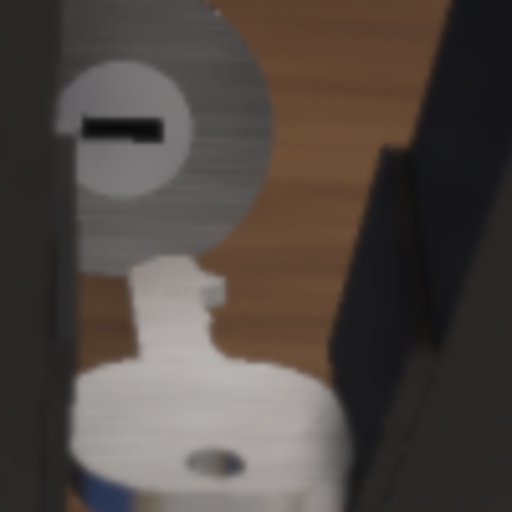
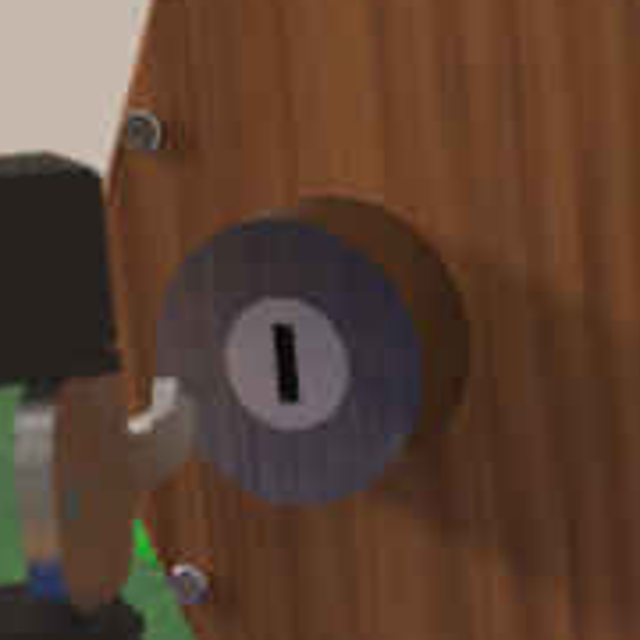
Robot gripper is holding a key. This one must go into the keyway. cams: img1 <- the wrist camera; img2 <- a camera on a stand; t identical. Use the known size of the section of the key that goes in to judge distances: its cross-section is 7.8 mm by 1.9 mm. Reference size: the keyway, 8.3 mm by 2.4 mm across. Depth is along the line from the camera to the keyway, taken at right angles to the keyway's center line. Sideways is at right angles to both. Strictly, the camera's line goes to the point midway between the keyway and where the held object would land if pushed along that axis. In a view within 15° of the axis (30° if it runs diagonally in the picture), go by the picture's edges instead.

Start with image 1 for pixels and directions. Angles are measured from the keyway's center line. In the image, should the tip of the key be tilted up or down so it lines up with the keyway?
down
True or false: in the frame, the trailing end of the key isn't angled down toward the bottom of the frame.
False
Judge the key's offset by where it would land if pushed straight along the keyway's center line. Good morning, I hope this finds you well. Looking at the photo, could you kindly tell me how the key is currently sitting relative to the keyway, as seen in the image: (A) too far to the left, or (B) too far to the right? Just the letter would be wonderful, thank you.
B
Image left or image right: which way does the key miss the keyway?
Image right
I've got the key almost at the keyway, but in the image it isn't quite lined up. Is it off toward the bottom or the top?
bottom
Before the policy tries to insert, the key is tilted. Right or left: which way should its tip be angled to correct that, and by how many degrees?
Right, 2 degrees
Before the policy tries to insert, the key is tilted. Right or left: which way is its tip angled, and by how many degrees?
Left, 2 degrees
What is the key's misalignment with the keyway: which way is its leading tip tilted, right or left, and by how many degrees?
Left, 2 degrees
